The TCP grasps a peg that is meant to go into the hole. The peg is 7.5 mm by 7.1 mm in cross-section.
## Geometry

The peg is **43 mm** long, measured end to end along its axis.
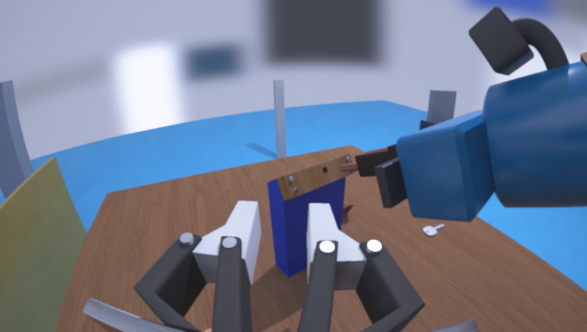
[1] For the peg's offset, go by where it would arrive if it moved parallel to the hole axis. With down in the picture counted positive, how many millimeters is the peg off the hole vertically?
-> 3.8 mm
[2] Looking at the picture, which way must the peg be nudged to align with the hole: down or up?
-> Up
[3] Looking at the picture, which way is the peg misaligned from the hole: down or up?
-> Down
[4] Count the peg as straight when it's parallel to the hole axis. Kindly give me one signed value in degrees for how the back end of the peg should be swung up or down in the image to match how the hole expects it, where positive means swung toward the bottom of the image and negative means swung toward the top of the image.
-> -7°
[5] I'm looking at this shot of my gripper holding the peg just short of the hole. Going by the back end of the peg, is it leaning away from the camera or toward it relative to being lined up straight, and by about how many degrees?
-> Toward the camera, 6°
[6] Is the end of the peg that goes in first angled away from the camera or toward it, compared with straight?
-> away
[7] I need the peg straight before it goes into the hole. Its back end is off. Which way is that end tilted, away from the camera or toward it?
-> Toward the camera.
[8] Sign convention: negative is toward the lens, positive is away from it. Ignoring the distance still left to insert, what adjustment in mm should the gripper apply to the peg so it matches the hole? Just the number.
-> -10.1
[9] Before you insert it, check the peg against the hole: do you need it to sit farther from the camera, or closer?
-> Closer
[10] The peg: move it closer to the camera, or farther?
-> Closer
